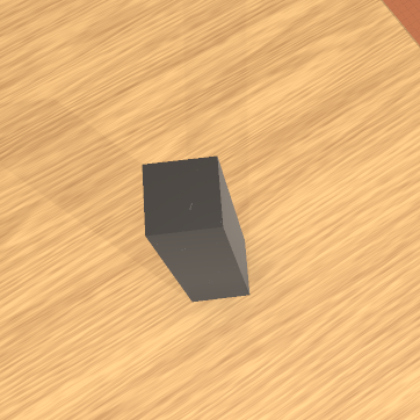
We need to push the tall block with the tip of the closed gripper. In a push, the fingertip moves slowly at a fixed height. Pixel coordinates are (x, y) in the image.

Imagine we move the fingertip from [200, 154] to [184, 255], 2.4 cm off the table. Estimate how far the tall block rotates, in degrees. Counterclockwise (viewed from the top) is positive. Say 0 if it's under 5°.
35
